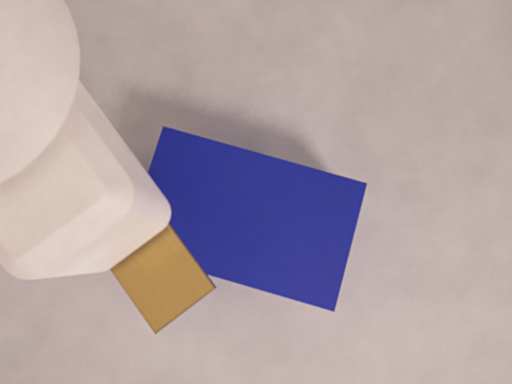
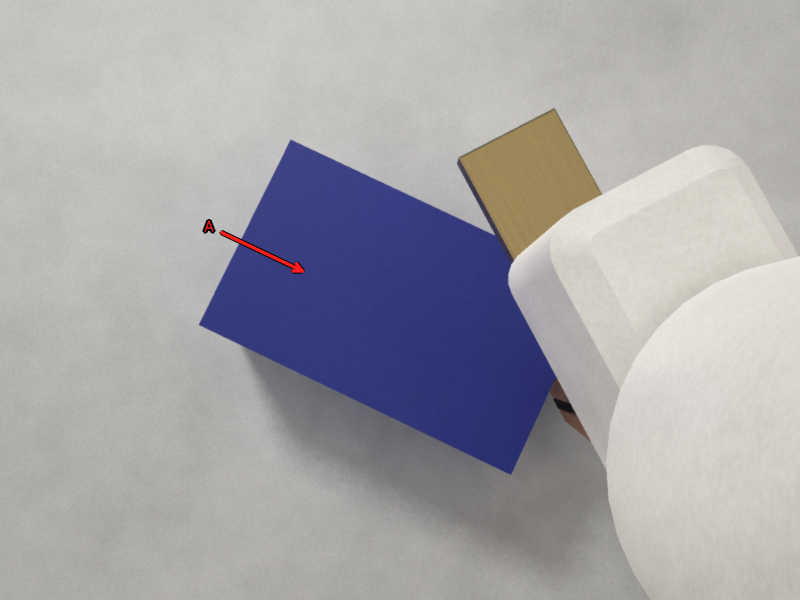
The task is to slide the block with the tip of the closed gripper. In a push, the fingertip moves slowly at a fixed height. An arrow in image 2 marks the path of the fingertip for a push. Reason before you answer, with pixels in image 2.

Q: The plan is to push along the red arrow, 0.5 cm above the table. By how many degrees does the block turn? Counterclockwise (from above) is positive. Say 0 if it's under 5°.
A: Center of mass: (399, 309)
Path: (221, 232) to (302, 270)
Looking along the push, its line passes 0.1 cm right of the center of mass.
That leaves almost no lever to turn it.
Answer: 0
